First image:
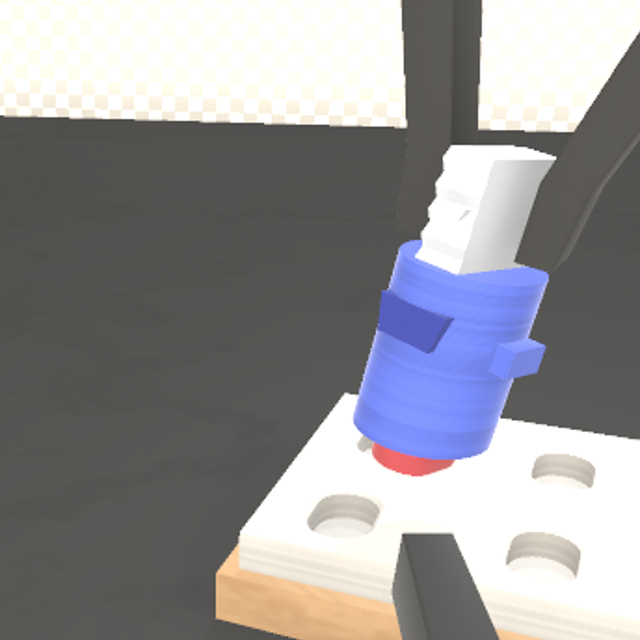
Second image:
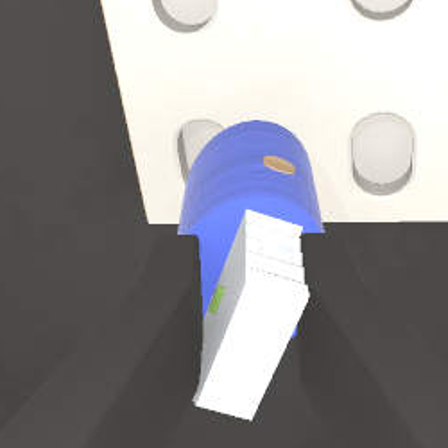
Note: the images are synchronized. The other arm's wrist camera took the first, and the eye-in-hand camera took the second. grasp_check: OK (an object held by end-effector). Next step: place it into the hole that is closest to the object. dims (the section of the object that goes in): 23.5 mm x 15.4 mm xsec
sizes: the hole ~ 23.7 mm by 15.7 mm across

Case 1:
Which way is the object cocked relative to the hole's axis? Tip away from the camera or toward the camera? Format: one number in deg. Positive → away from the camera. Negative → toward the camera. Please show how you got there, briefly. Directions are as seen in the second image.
Tip at (247, 180)
50 mm back along its center line: (248, 284)
If it were straight, that would be at (207, 299)
The difference has a component of 26.1 px toward the camera
At about 4.02 px/mm, that's 26.1 / 4.02 = 6.5 mm
Its tail end leans asin(6.5 / 50) = 7° that way, so its tip points away from the camera
Answer: 7
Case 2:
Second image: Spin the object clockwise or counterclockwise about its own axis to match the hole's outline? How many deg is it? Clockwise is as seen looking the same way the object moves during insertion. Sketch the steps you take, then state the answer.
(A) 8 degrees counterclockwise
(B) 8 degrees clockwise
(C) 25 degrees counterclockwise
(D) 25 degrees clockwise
Across its tip, its midline runs from (220, 171) to (275, 188)
Matched to the hole, that would run from (218, 182) to (276, 177)
So it's rolled about 25° clockwise
Answer: C
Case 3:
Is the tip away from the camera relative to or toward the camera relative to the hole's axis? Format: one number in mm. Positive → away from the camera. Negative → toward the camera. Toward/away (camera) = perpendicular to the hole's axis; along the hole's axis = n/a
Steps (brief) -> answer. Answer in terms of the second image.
The second image: tip at (247, 180), hole at (205, 162)
The first image: tip at (412, 457), hole at (343, 512)
Let g be the gap along the axis, d the offset away from the second image's camera, and s the offset to the right in the second image
s ≈ 11.9 mm
In the second image it looks -0.5 mm out along the axis: 0.49 g + 0.87 d - 0.05 s = -0.5
In the first image it looks 14.4 mm out along the axis: 0.87 g - 0.38 d - 0.31 s = 14.4
Solving: g = 16.7 mm, d = -9.3 mm
Answer: -9.3
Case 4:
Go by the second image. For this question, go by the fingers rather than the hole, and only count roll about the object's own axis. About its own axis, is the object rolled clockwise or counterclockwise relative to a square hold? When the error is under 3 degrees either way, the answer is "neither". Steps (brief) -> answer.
Across its tip, its midline runs from (220, 171) to (275, 188)
Square in the fingers, that would run from (218, 180) to (277, 179)
So it's rolled about 20° clockwise
Answer: Clockwise
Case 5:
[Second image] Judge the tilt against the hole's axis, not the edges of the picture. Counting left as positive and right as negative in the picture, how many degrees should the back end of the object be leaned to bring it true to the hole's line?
7°
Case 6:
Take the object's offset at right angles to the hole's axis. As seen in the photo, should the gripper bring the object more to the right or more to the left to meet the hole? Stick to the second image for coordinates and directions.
It should bring it more to the left.
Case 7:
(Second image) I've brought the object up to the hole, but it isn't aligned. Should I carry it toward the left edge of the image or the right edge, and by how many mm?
The left edge, 11.9 mm
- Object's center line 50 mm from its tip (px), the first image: (476, 256)
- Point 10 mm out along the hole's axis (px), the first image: (346, 476)
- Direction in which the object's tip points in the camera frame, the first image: [-0.17, 0.88, 0.44]
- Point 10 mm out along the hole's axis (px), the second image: (198, 179)
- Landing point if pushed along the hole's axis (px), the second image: (257, 150)
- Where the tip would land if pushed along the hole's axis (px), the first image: (405, 518)
